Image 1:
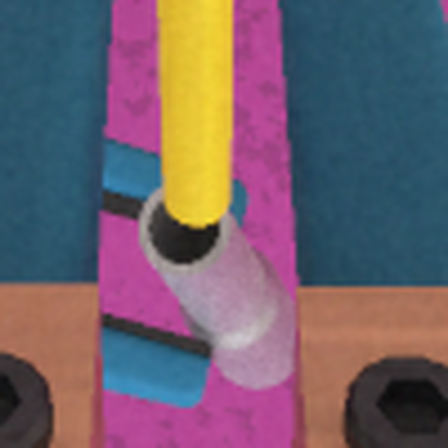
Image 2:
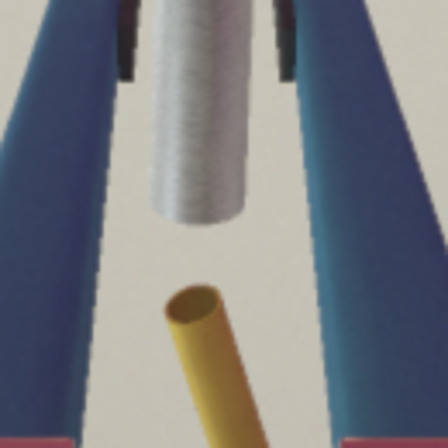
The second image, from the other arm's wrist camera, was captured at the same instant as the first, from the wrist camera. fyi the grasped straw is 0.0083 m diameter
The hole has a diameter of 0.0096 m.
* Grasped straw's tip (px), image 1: [196, 194]
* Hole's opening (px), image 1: [184, 226]
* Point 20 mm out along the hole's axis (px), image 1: [154, 181]
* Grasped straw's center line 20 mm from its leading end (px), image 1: [196, 100]
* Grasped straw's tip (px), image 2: [192, 304]
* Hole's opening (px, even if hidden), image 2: [197, 200]
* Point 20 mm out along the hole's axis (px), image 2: [193, 334]
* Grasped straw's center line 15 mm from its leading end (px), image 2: [220, 387]
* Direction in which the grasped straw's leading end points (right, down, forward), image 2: [-0.25, -0.90, -0.36]
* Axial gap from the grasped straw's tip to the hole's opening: 18.9 mm
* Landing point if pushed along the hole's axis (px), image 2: [196, 180]
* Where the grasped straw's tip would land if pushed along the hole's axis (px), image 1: [222, 236]
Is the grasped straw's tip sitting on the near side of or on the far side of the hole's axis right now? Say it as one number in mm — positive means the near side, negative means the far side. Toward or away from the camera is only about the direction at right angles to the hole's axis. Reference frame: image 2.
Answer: -5.3
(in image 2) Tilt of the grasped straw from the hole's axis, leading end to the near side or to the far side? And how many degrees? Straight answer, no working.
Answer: Near side, 6°
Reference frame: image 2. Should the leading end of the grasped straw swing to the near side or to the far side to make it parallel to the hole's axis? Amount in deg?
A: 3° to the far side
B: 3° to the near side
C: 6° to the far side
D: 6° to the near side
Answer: C
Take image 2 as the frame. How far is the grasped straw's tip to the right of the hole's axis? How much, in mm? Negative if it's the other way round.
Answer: -0.2
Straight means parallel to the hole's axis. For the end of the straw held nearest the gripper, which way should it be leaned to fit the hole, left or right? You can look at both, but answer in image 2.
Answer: left
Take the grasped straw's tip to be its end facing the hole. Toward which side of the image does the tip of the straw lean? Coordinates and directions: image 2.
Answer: Left
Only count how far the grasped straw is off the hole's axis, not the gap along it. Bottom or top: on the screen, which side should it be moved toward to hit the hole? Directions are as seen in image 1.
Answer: top
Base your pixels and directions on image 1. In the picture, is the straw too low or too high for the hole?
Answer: It's too low in the picture.
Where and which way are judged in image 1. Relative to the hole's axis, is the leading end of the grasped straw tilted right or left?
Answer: Left
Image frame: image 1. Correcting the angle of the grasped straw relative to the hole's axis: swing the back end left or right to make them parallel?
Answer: Left
